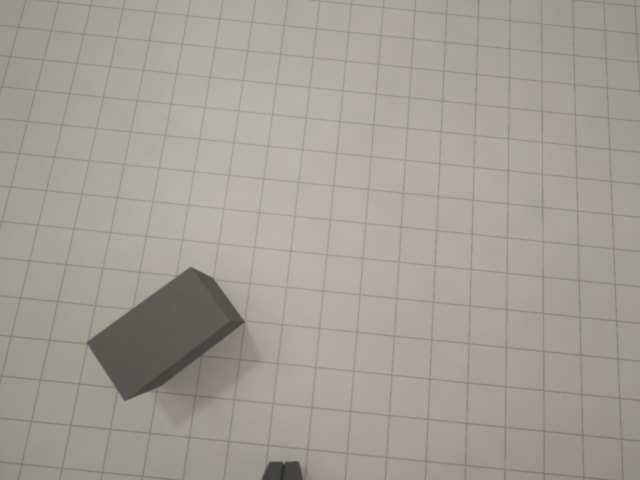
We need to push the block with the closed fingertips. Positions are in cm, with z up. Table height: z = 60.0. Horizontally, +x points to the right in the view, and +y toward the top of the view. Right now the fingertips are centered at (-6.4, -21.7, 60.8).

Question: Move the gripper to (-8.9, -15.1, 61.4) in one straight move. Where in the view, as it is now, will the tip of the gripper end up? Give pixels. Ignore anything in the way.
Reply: (220, 297)

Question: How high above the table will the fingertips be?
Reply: 1.4 cm

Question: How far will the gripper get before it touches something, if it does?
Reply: About 5.0 cm
